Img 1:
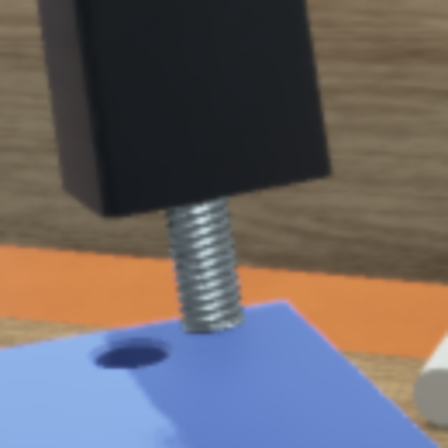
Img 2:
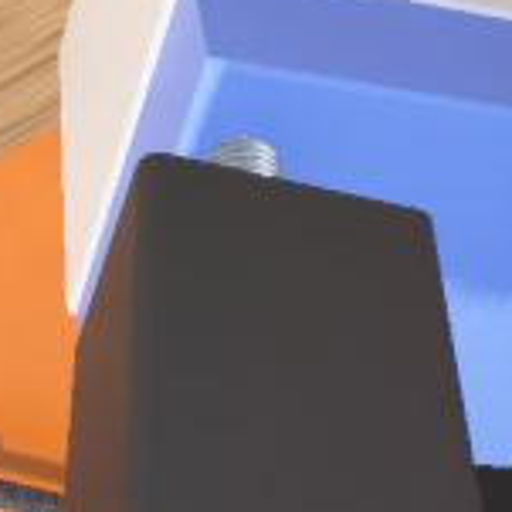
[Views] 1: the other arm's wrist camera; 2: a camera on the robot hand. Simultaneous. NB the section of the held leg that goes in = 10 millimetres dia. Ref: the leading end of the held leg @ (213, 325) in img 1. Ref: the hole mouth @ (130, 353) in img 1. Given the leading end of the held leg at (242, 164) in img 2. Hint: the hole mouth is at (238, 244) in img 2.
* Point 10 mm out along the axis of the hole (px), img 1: (123, 288)
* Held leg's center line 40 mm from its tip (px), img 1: (174, 57)
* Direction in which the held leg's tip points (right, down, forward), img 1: [0.15, 0.94, 0.30]
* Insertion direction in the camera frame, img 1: [0.10, 0.91, 0.40]
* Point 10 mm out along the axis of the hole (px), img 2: (248, 298)
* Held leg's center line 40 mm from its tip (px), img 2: (252, 421)
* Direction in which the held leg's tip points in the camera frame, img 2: [0.00, -0.52, 0.85]
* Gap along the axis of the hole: 1 mm
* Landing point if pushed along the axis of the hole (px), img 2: (242, 161)
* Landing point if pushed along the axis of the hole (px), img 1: (213, 329)
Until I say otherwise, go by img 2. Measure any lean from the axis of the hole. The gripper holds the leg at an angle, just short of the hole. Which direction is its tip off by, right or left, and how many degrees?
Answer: Right, 6 degrees
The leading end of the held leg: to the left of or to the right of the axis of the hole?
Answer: Right
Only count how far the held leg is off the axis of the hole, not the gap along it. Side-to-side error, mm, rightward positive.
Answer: 3 mm
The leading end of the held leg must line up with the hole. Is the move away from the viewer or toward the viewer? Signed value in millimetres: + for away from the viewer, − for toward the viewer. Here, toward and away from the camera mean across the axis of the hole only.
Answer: 14
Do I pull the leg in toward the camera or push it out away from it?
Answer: Push it out away from the camera, 14 mm.
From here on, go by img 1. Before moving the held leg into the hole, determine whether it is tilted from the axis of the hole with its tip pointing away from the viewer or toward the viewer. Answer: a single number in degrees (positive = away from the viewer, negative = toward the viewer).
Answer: -6
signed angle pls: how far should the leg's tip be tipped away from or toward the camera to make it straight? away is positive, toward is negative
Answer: +6°
